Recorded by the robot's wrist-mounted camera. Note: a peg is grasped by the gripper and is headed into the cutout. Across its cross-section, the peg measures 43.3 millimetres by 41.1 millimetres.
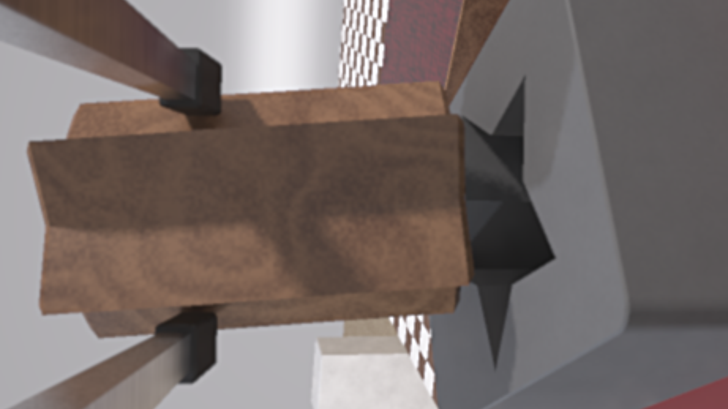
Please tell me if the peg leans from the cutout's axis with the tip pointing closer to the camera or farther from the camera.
Closer

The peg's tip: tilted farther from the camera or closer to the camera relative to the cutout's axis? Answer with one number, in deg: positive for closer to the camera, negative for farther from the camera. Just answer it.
12

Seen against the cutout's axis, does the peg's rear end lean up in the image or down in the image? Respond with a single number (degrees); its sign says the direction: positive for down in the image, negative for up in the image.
5

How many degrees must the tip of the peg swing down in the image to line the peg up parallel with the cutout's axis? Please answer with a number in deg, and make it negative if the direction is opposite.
5

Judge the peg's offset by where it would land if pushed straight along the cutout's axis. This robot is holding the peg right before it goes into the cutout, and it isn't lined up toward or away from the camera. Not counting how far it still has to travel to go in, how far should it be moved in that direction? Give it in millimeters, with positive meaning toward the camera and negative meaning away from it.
+4 mm

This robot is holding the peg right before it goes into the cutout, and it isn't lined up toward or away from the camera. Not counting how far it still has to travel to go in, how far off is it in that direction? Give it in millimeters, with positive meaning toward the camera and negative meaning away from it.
-4 mm

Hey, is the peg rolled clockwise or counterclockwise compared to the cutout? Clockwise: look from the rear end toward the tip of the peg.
Clockwise

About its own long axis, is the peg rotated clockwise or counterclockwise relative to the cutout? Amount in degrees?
25° clockwise

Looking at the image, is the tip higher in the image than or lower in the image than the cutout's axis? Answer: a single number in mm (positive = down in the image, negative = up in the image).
-3

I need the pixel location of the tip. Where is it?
[457, 197]

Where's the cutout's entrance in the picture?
[492, 217]

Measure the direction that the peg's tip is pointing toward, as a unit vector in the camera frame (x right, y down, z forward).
[1.00, -0.07, 0.03]

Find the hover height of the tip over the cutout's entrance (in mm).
5

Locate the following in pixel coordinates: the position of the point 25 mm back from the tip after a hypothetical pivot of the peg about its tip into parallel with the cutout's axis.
[317, 194]

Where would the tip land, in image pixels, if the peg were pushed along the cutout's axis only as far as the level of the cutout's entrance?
[485, 198]

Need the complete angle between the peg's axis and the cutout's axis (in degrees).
13
